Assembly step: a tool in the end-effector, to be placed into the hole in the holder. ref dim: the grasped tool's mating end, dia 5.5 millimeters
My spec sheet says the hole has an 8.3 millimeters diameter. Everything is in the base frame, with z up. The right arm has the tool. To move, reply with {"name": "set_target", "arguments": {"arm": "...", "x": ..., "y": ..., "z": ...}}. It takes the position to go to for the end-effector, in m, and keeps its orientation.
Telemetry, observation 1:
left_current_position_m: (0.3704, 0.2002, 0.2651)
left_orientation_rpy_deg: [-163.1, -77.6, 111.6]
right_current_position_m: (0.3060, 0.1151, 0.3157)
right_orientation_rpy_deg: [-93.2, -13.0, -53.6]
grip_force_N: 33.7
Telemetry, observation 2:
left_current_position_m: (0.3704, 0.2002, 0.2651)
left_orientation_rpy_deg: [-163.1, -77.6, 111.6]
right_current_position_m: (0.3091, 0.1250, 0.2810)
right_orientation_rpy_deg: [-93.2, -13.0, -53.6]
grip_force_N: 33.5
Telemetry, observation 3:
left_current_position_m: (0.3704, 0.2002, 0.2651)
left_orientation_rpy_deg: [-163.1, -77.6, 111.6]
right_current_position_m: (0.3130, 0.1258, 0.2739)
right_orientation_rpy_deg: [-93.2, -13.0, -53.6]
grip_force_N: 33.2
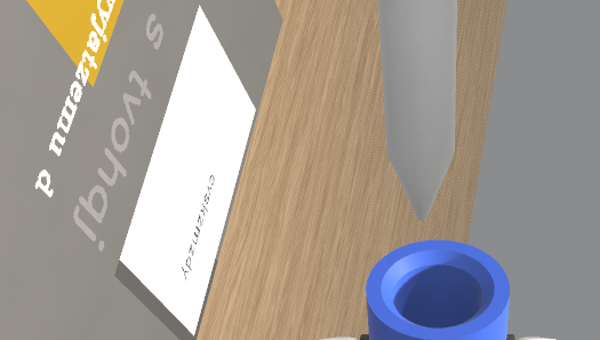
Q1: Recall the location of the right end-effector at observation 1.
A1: (0.3060, 0.1151, 0.3157)

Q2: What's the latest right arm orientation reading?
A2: [-93.2, -13.0, -53.6]

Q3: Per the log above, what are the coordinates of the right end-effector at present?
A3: (0.3130, 0.1258, 0.2739)

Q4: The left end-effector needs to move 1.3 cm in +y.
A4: {"name": "set_target", "arguments": {"arm": "left", "x": 0.3704, "y": 0.2132, "z": 0.2651}}
